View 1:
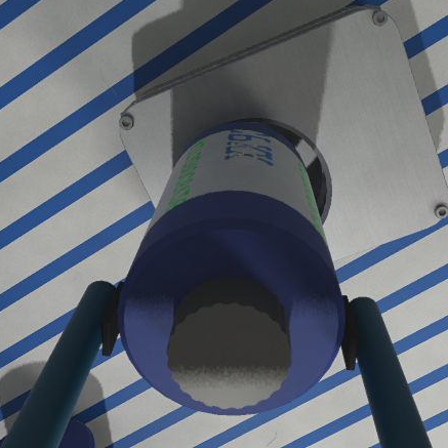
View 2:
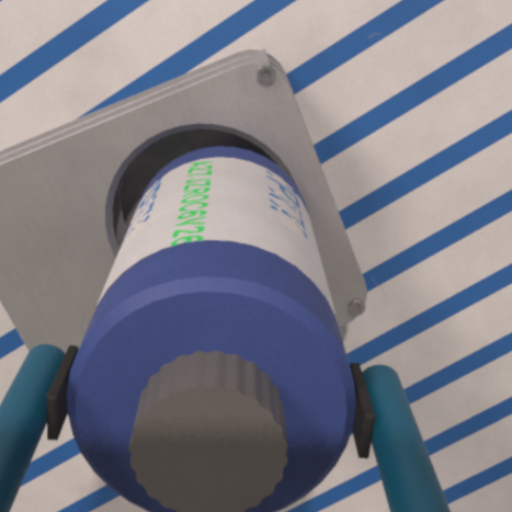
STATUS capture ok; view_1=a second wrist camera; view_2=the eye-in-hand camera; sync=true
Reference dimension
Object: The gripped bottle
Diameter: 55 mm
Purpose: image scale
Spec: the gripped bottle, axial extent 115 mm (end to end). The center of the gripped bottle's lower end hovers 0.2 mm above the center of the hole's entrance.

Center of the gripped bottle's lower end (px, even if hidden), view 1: (240, 187)
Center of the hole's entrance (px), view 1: (254, 193)
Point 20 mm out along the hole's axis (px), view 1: (255, 211)
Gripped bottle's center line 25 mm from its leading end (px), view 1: (238, 210)
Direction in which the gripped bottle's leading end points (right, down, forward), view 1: [0.00, -0.34, 0.94]
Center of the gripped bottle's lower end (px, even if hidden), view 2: (222, 229)
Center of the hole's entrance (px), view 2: (204, 221)
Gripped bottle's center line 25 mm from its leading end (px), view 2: (220, 259)
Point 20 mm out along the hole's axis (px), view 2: (200, 244)
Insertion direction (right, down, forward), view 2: [0.00, -0.35, 0.94]
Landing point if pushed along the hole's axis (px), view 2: (222, 229)
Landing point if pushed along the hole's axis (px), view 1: (240, 187)
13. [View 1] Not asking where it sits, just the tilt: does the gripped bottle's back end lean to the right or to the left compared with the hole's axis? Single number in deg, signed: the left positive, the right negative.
0
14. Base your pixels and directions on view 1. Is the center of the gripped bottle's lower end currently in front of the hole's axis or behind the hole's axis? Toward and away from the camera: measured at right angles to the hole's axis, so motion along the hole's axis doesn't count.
In front
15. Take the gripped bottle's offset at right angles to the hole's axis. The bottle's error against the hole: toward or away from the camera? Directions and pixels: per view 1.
Toward
